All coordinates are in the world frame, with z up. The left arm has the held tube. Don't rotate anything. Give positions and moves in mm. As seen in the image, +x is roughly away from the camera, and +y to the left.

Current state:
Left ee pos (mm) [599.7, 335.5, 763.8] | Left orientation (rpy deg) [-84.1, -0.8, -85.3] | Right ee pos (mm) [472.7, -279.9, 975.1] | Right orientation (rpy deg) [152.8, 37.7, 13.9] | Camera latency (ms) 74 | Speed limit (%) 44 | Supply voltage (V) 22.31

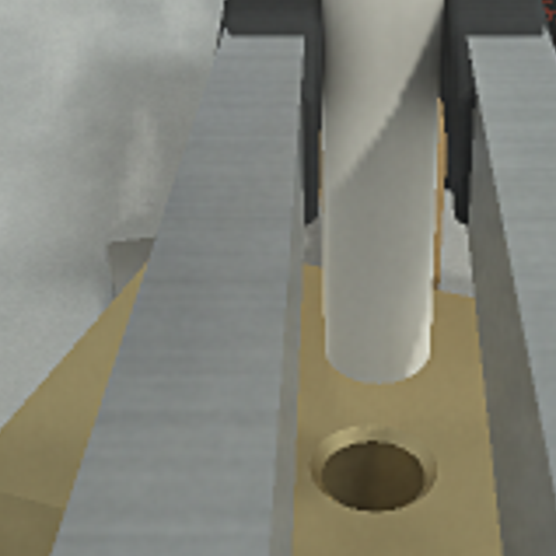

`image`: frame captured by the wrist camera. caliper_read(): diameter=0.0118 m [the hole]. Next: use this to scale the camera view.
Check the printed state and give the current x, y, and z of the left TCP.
[599.7, 335.5, 763.8]
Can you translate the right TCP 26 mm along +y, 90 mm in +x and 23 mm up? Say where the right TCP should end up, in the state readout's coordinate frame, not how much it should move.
[562.7, -253.9, 998.1]
